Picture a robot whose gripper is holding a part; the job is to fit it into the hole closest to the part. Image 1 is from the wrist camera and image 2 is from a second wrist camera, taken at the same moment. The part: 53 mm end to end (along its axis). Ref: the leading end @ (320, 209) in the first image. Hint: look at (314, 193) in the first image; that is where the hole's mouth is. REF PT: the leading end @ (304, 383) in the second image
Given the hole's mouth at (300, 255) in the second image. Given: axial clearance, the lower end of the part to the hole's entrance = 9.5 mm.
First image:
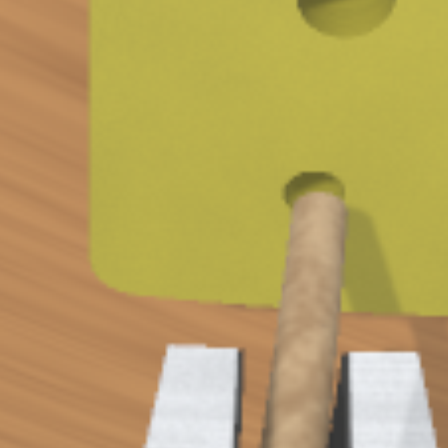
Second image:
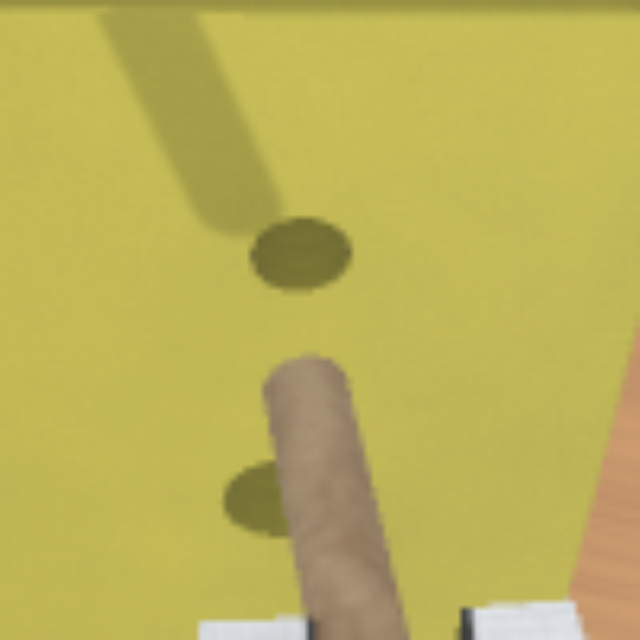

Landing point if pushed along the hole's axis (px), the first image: (319, 161)
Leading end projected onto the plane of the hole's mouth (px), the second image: (298, 306)

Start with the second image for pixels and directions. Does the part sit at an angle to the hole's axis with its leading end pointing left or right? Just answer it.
Left

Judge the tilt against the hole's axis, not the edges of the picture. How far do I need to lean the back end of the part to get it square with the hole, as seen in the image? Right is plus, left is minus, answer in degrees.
-5°
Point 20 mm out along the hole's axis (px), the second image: (315, 425)

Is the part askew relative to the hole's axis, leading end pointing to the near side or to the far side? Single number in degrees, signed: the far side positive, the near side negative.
+2
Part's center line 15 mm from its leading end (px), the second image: (332, 513)
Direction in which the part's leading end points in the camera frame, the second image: [-0.13, -0.50, 0.85]
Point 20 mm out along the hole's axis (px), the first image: (315, 300)

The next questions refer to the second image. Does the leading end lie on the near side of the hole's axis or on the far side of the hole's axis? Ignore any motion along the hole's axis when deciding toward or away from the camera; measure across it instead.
Far side

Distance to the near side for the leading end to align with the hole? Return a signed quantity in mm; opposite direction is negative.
+6.3
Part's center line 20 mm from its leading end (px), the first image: (307, 329)

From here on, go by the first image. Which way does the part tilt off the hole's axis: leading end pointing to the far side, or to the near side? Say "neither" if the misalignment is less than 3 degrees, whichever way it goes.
neither
